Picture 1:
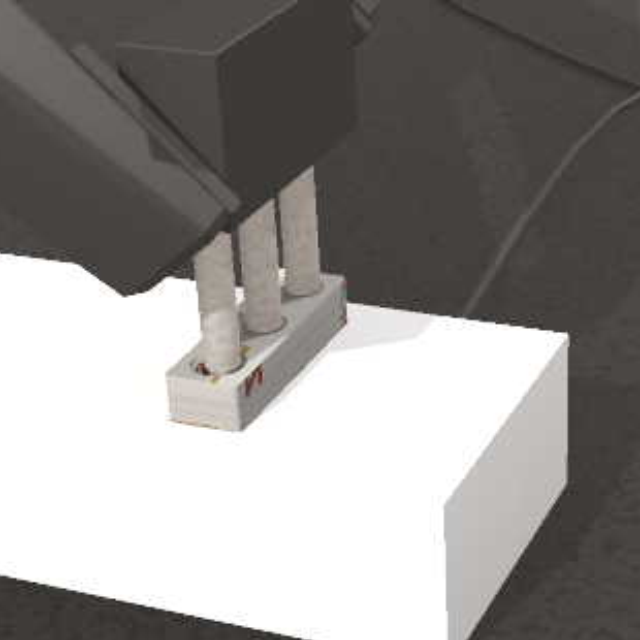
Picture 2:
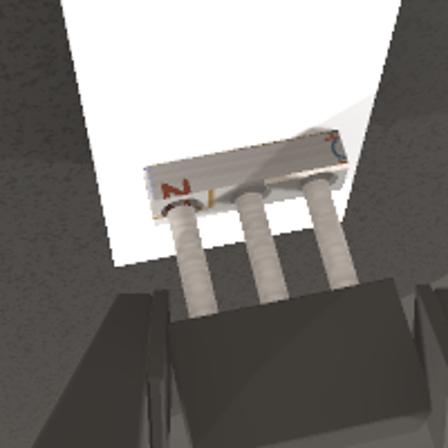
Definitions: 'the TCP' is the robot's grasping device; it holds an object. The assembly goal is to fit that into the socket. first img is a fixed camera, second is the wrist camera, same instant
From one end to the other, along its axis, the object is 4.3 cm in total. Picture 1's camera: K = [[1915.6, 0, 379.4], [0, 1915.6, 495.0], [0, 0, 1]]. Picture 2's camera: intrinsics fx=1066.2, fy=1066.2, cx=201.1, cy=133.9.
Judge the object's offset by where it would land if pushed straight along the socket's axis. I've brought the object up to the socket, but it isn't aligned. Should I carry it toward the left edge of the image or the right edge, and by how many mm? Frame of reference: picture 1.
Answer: The left edge, 1 mm
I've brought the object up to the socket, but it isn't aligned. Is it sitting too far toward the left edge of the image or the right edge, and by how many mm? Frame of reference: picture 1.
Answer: The right edge, 1 mm
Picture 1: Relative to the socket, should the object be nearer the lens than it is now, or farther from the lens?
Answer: Farther
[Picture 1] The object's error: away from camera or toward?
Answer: Toward the camera.
